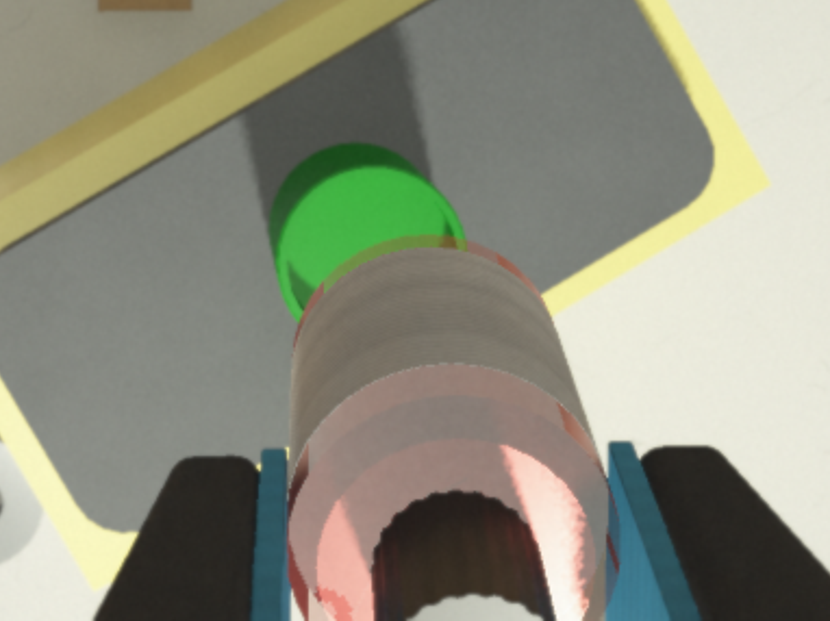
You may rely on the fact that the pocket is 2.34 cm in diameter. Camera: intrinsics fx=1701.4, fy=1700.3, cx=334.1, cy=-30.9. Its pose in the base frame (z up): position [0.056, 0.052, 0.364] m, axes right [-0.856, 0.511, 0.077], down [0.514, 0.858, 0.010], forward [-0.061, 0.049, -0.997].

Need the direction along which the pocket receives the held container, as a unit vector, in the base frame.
[0.00, 0.00, -1.00]
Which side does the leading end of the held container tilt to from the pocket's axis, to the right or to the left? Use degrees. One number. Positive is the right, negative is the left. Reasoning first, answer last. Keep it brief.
Leading end at (424, 350)
30 mm back along its center line: (452, 540)
If it were straight, that would be at (483, 457)
The difference has a component of 29.5 px to the left
At about 15.02 px/mm, that's 29.5 / 15.02 = 2.0 mm
Its back end leans asin(2.0 / 30) = 4° that way, so its leading end points to the right
=> 4
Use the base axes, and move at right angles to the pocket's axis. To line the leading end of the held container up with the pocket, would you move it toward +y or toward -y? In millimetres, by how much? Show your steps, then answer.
Move to the right ≈ 4.7 mm, along [-0.86, 0.51, 0.00]
Move toward the bottom of the picture ≈ 8.9 mm, along [0.51, 0.86, 0.00]
y: 4.7 × 0.51 + 8.9 × 0.86 = 10.1 mm
=> +y, 10.1 mm
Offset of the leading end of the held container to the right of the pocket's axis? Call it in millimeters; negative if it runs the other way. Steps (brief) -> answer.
Leading end at (424, 350), pocket at (373, 261)
Gap along the axis ≈ 89.7 mm
Pushed straight in, it lands at (338, 196)
Its miss has a component of 34.6 px to the left
Scale that way ≈ 7.32 px/mm
Offset = 34.6 / 7.32 = 4.7 mm
=> -4.7
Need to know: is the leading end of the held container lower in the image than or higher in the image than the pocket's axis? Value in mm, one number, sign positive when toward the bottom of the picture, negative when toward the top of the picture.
-8.9
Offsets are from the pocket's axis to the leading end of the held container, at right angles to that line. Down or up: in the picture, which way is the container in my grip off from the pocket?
up
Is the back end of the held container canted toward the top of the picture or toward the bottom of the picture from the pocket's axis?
down
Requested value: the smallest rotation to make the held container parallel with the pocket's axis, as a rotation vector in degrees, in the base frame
[7, -9, 0]
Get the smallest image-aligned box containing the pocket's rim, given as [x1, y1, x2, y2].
[288, 176, 457, 346]
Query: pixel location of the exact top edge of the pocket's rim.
(373, 175)
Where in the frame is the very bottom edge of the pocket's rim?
(372, 346)
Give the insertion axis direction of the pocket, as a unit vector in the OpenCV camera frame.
[-0.08, -0.01, 1.00]
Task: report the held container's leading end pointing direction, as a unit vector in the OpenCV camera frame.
[-0.01, -0.20, 0.98]
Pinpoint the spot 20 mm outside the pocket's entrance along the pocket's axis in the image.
(389, 290)
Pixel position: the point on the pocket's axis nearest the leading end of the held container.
(480, 455)
